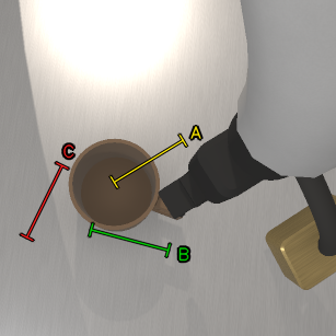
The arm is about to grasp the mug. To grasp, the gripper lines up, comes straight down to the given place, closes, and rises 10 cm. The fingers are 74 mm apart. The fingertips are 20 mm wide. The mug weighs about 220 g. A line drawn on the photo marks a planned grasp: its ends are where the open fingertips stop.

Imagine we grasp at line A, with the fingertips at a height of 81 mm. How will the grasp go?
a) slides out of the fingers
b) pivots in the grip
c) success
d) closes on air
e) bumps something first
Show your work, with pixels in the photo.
Open fingertips: [114, 182] and [183, 140]
Way in: clear.
The fingers overlap it by 5 mm from their tips.
Width at the pads: 4 mm
Once gripped, the pads press on it about 5° from head-on.
Weight: about 220 g
Center of mass: [121, 191], 36 mm horizontally from the middle of where it's gripped
The pads can hold that.
Answer: c
